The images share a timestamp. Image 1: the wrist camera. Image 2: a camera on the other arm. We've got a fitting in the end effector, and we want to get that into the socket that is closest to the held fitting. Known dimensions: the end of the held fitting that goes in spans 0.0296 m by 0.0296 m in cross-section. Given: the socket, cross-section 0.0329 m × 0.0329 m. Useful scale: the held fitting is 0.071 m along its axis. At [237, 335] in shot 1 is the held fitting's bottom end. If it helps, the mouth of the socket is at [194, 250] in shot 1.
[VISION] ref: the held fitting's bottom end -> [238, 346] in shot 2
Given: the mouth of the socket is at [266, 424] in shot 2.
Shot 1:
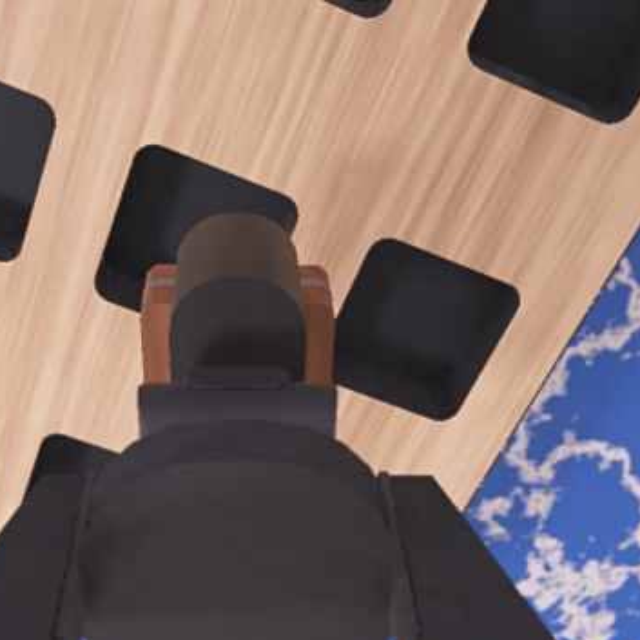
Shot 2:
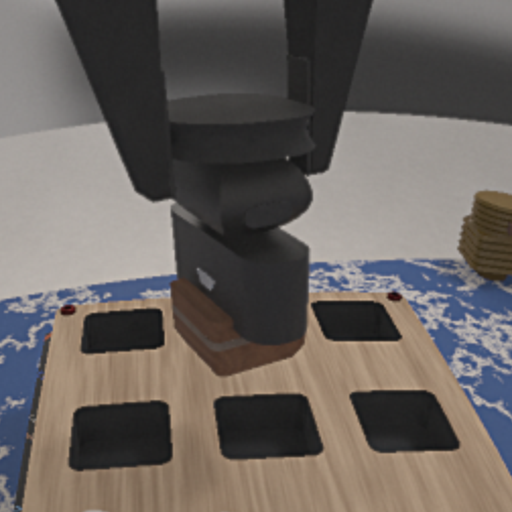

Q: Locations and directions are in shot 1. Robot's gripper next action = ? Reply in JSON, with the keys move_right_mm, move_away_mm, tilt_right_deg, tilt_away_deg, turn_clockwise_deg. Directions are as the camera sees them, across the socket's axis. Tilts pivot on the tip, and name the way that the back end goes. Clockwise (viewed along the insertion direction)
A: {"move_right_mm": -9.4, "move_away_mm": -2.7, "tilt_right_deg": -2, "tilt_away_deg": -2, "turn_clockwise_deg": 21}
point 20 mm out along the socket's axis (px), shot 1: [187, 290]
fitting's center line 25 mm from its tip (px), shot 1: [237, 409]
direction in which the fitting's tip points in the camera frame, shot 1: [0.00, -0.61, 0.79]
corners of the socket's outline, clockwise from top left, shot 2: [212, 396], [306, 392], [326, 455], [221, 461]
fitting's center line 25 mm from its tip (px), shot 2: [236, 270]
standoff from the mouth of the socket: 30.5 mm
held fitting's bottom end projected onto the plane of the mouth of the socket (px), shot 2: [236, 425]
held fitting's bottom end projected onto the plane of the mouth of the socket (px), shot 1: [241, 268]

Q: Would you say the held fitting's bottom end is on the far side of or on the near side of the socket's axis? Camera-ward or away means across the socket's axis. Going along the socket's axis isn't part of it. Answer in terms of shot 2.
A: near side

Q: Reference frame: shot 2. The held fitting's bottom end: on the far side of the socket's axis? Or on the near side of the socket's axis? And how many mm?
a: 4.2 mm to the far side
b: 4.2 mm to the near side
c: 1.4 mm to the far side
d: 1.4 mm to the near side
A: d
